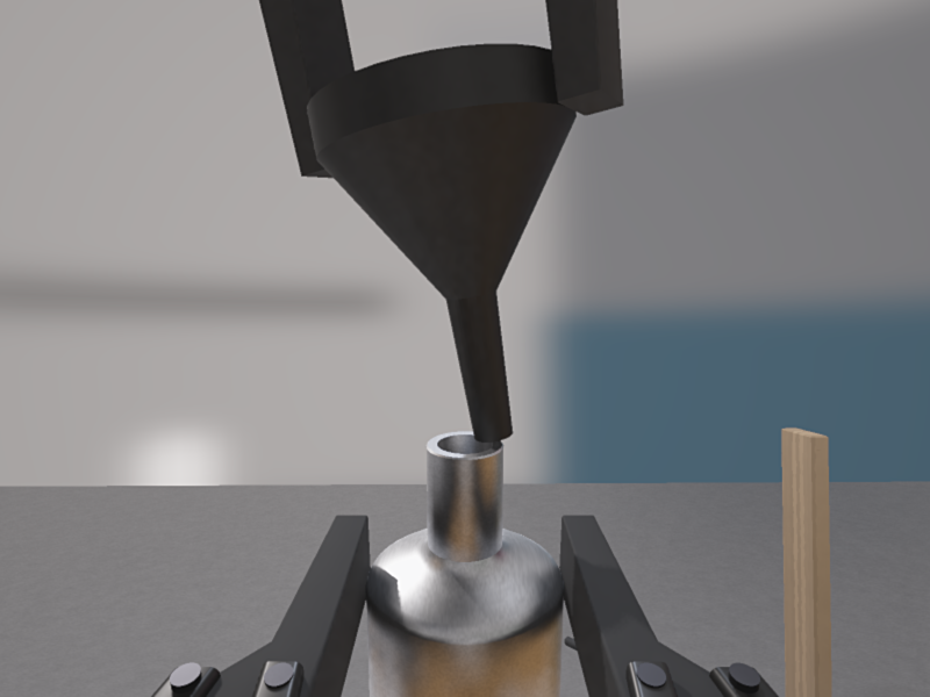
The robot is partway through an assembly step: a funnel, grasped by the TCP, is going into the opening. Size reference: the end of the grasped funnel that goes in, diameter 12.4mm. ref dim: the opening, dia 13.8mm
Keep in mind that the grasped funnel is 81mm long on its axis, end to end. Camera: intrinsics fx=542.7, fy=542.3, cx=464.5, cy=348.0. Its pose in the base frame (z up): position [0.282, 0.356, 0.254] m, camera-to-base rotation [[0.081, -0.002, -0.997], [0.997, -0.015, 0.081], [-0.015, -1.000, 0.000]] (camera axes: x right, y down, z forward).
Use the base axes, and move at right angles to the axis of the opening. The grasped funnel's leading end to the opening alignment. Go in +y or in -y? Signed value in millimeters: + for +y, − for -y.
-7

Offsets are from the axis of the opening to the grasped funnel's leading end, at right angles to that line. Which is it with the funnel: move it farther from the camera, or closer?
Move it closer to the camera, 4 mm.

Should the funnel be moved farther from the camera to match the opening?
No

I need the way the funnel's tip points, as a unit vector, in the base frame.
[-0.16, 0.16, -0.97]

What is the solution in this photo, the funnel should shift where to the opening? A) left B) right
A

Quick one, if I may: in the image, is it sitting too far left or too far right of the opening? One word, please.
right

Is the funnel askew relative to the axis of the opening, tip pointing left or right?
right

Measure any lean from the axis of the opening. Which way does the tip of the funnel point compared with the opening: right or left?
Right

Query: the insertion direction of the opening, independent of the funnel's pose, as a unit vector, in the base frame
[-0.18, 0.00, -0.98]

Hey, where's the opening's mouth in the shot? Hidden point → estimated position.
(465, 443)

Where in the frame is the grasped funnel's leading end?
(493, 435)

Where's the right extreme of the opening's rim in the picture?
(493, 444)

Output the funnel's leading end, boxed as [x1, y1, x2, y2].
[474, 428, 513, 442]

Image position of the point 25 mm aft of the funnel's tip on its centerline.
(478, 338)

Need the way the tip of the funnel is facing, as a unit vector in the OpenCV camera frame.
[0.16, 0.97, 0.18]

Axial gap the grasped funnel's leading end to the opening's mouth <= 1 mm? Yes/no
yes

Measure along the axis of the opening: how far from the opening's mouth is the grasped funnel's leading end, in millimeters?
1 mm

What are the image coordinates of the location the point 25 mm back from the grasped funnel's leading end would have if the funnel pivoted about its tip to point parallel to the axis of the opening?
(494, 337)

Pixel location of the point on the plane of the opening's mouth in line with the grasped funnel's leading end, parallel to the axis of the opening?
(493, 438)

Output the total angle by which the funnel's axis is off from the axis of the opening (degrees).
9°
